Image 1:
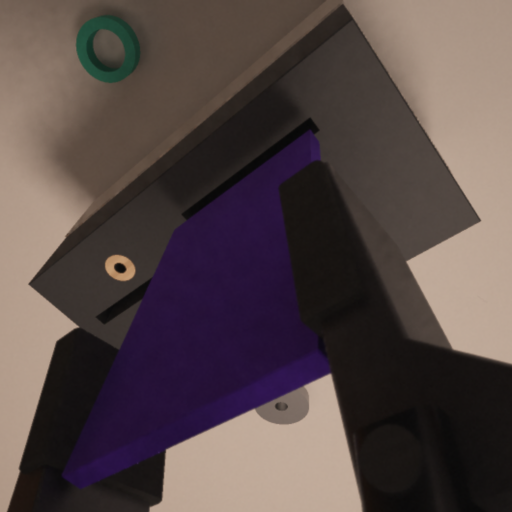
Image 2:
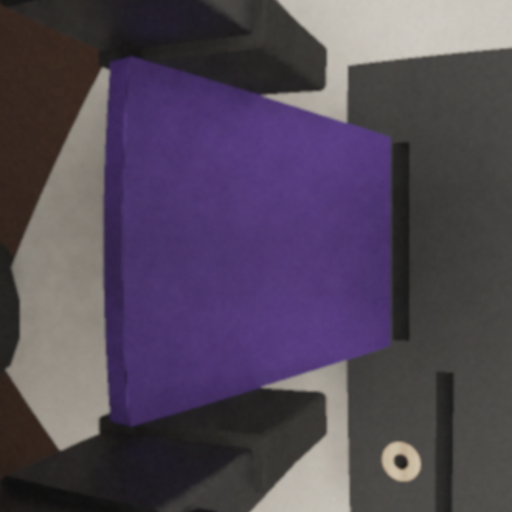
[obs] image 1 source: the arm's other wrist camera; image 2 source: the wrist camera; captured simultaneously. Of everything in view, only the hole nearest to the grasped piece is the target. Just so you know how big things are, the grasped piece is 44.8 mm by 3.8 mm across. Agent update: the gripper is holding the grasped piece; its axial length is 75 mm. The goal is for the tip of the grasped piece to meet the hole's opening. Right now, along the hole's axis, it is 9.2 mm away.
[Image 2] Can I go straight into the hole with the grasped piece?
Yes. It's lined up and straight, so guide it straight in.
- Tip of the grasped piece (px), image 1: x=241, y=188
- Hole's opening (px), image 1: x=245, y=175
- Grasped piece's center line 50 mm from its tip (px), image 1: x=210, y=310
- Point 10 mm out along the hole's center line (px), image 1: x=241, y=190
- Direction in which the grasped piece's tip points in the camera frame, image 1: [0.12, -0.55, 0.82]
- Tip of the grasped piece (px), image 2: x=382, y=241
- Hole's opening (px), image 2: x=400, y=241
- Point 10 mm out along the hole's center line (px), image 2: x=381, y=241
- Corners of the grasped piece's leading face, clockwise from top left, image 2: x=374, y=138, x=390, y=137, x=390, y=345, x=374, y=344
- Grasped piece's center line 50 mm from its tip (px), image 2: x=237, y=241
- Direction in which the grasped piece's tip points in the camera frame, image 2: [0.39, 0.00, 0.92]
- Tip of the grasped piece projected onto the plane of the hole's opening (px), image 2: x=399, y=241
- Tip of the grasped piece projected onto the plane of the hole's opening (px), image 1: x=245, y=174
